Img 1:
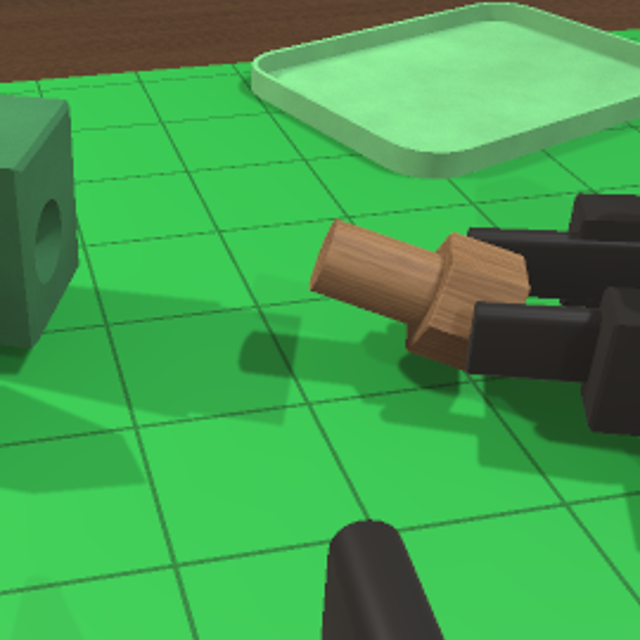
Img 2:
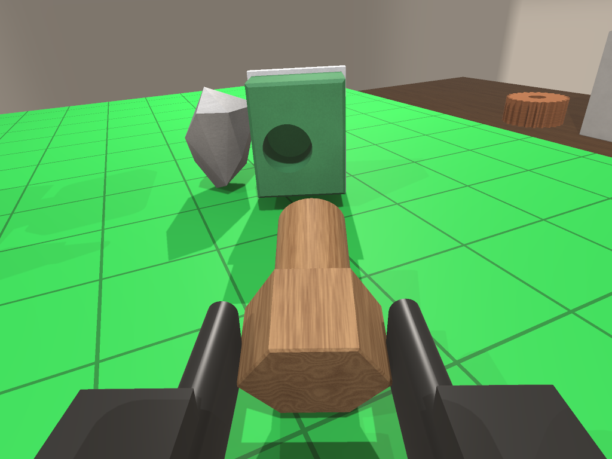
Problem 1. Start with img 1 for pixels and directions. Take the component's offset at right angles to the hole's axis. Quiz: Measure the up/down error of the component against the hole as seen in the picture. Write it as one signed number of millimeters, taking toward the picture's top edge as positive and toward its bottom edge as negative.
+5 mm
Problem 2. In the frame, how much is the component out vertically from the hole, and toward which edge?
5 mm, toward the top edge
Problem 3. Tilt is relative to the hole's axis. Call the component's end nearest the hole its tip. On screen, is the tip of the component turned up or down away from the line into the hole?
up
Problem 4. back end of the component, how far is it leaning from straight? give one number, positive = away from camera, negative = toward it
+8°
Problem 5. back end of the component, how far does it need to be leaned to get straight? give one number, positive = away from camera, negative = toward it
-8°
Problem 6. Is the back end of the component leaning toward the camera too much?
No
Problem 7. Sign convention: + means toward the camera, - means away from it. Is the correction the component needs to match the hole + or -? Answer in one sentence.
The correction is +.
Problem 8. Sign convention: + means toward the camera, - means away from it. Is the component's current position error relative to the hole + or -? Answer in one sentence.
The error is -.
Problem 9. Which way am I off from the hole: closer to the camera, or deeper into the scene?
Deeper into the scene.
